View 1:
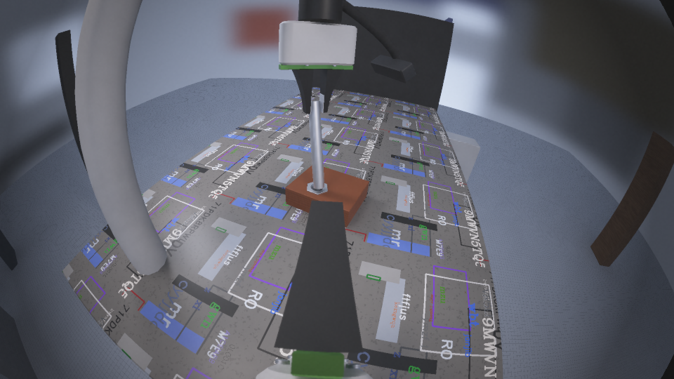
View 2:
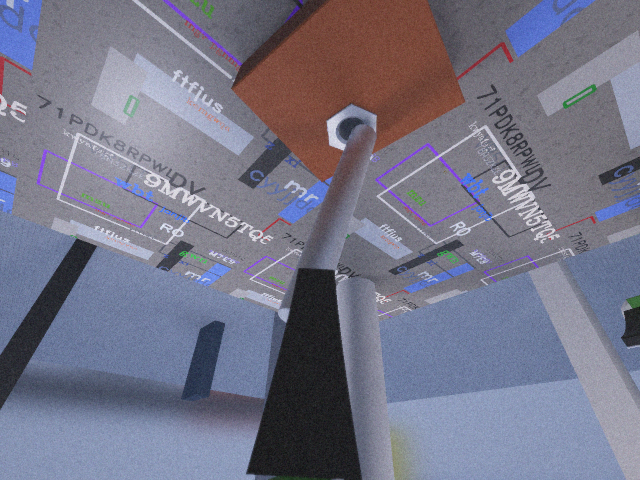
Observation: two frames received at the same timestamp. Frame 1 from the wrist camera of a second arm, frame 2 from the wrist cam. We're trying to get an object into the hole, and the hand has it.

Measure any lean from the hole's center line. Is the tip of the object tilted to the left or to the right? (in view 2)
The tip is tilted to the right.
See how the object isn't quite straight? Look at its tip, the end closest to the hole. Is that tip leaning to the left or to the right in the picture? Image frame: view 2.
Right
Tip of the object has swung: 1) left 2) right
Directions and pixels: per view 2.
2
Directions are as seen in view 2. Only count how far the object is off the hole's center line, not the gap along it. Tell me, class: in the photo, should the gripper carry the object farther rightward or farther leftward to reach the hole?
It should carry it farther leftward.
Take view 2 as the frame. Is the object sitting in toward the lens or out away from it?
out
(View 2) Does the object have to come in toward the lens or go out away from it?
in
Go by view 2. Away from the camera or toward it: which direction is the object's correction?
Toward the camera.
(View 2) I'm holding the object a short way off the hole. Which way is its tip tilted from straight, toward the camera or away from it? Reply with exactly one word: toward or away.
away
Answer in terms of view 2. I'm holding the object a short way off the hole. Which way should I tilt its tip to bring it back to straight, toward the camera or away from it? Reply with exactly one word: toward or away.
toward
